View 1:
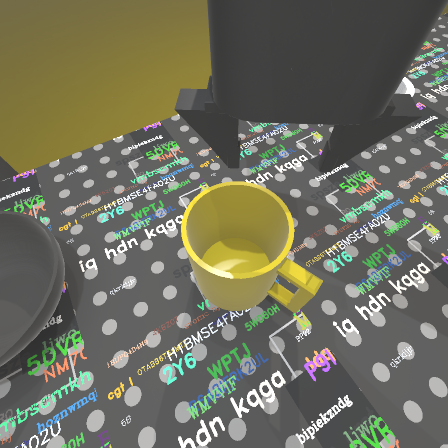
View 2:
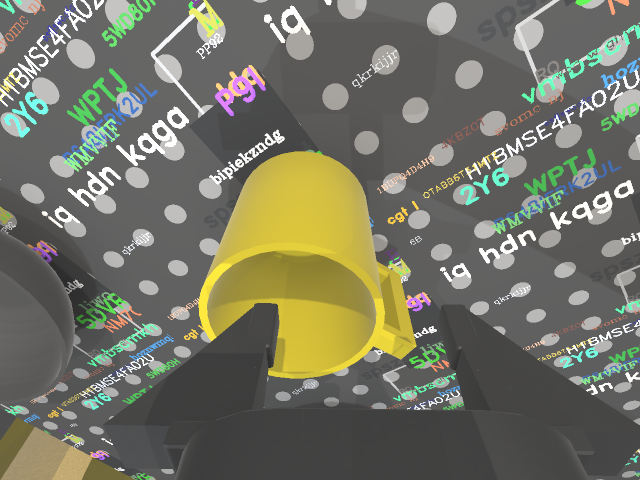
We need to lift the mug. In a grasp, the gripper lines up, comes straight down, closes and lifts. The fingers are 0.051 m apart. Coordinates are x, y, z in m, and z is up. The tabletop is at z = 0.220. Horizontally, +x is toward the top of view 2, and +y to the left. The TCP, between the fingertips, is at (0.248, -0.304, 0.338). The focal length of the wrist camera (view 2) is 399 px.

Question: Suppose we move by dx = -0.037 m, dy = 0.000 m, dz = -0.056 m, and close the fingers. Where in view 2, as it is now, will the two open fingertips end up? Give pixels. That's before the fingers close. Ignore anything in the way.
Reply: (295, 288) and (400, 288)

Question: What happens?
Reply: It's held firmly, and lifts cleanly.

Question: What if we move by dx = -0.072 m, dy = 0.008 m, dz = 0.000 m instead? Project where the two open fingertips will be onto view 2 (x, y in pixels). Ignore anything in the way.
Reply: (268, 438) and (390, 440)

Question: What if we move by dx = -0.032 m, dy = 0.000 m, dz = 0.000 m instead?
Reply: (283, 377) and (424, 378)

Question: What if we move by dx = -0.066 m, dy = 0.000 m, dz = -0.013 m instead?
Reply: (290, 401) and (406, 402)
